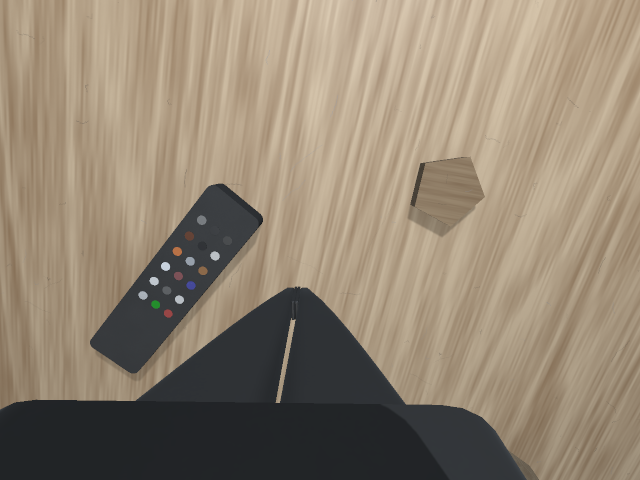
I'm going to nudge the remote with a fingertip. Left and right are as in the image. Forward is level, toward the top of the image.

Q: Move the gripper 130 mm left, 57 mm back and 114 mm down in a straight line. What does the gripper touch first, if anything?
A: The remote
